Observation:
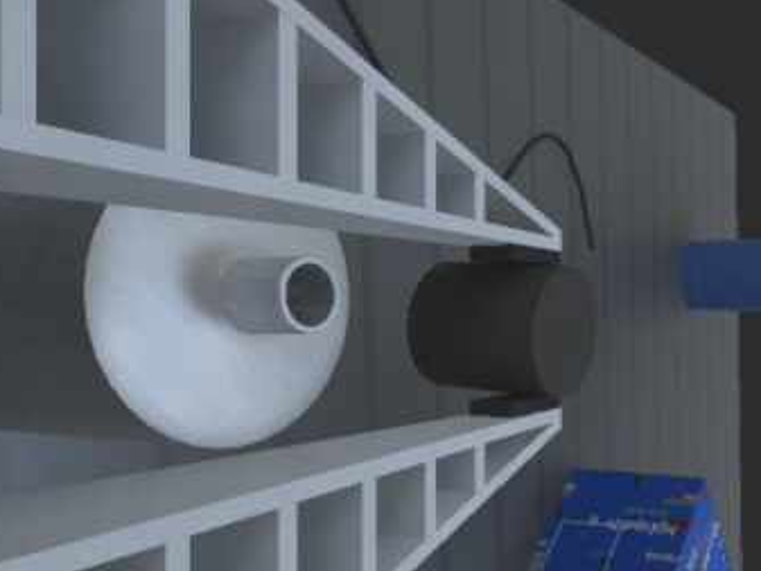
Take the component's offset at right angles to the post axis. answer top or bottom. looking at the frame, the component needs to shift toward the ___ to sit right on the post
top
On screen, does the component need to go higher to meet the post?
Yes
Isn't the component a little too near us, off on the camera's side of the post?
Yes
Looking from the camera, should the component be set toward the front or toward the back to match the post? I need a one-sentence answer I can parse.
It should be set toward the back.
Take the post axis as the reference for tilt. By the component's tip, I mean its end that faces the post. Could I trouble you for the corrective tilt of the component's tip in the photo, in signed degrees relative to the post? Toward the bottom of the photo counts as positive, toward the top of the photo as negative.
+3°
